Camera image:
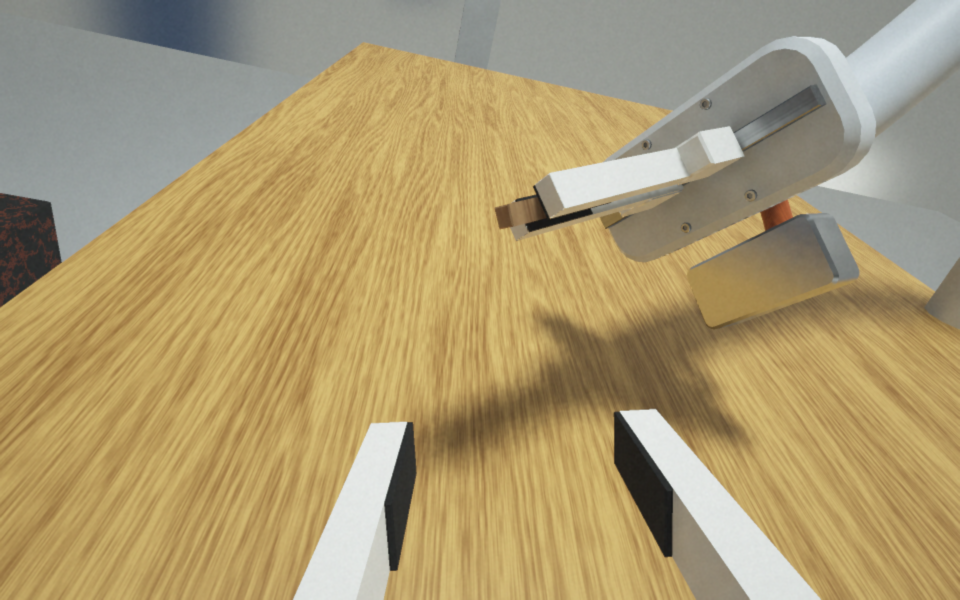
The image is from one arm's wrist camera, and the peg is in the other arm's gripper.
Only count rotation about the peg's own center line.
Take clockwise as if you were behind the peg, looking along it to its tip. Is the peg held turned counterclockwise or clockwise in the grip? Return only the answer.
Counterclockwise

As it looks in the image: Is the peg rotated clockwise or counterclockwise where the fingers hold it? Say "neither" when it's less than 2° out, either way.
Clockwise

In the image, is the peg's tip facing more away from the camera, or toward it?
Toward

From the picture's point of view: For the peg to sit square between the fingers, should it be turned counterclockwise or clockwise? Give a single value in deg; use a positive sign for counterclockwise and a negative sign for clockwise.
16

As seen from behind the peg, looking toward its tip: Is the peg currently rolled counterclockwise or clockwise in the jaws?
Counterclockwise
